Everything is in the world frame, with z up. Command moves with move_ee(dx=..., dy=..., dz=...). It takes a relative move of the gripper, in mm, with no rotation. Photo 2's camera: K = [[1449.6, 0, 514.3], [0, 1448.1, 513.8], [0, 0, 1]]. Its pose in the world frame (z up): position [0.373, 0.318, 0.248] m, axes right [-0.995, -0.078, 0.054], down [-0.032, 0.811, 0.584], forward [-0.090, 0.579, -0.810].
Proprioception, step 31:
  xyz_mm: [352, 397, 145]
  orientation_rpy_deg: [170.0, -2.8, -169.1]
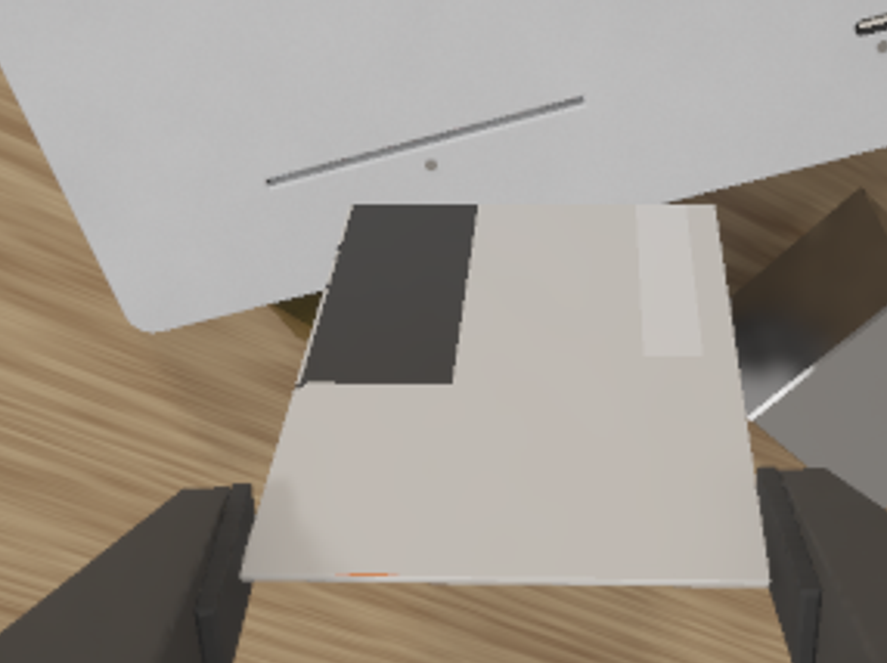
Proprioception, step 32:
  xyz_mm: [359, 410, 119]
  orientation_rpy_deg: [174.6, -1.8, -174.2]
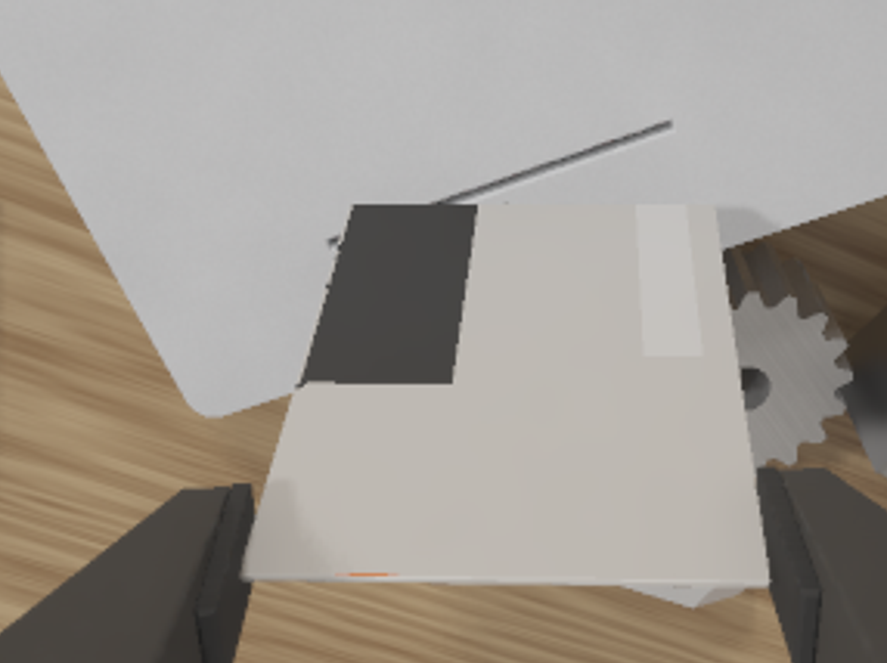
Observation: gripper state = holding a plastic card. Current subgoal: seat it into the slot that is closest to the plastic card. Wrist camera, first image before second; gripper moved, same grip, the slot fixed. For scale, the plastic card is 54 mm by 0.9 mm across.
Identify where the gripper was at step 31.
[352, 397, 145]
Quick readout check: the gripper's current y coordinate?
410
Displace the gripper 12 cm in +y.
move_ee(dx=0, dy=120, dz=0)
